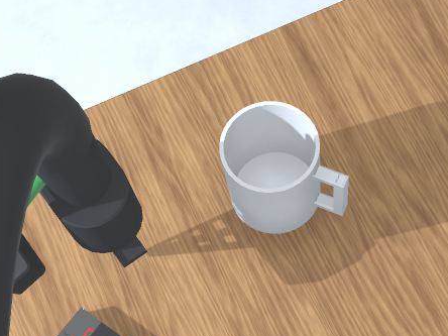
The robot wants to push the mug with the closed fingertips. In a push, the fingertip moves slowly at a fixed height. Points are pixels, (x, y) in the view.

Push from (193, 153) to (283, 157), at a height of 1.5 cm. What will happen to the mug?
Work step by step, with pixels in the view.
In the view, it goes mostly right.
The center of mass is at (279, 175). Projected to the push's height, it's at (280, 187).
The push's line passes above the center of mass.
Pushing right, above the center of mass, turns it clockwise.
Answer: It slides, and turns clockwise by about 35° (seen from above).
